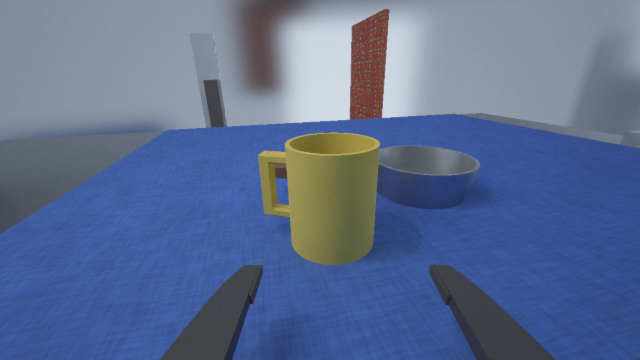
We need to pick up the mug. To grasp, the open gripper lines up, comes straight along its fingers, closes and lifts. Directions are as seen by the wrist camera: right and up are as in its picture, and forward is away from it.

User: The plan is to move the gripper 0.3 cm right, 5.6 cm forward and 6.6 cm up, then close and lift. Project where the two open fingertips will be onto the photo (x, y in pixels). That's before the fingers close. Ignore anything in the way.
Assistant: (281, 161) and (403, 160)

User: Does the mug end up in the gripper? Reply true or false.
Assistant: true

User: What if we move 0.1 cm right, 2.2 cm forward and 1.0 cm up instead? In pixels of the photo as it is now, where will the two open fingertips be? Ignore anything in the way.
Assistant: (271, 242) and (416, 242)

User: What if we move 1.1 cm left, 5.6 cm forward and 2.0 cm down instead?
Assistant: (264, 269) and (384, 269)

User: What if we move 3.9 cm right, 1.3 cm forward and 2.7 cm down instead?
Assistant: (329, 305) and (483, 305)

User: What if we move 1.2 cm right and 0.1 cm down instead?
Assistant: (283, 269) and (450, 269)

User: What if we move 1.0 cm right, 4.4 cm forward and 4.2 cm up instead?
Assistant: (289, 191) and (418, 190)

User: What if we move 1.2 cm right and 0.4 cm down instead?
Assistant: (283, 275) and (450, 275)

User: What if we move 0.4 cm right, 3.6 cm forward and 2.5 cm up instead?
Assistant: (279, 216) and (413, 216)
